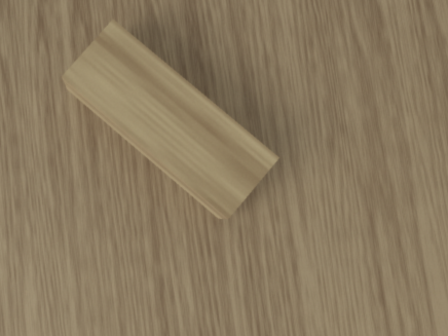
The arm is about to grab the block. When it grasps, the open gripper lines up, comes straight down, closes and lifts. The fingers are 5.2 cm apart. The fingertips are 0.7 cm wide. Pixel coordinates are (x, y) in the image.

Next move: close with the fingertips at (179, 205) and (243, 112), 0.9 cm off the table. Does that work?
Yes.
